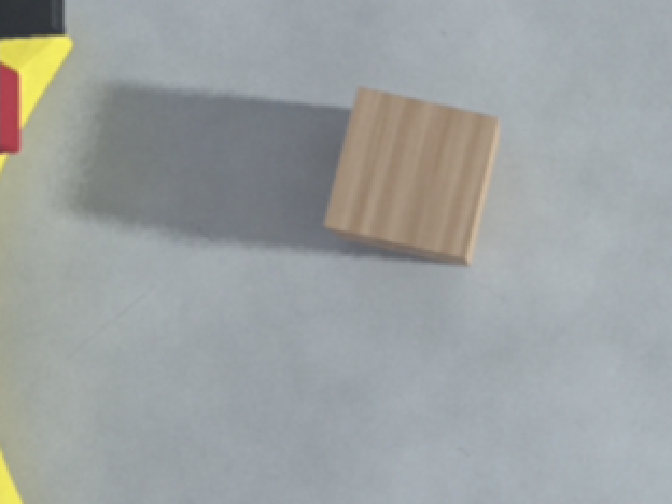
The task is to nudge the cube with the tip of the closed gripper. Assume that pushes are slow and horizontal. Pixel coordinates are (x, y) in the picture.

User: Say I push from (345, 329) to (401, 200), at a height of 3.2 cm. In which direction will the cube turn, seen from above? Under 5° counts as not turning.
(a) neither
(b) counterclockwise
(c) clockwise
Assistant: a

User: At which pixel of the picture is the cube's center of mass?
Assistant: (415, 180)

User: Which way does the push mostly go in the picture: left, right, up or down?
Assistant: up
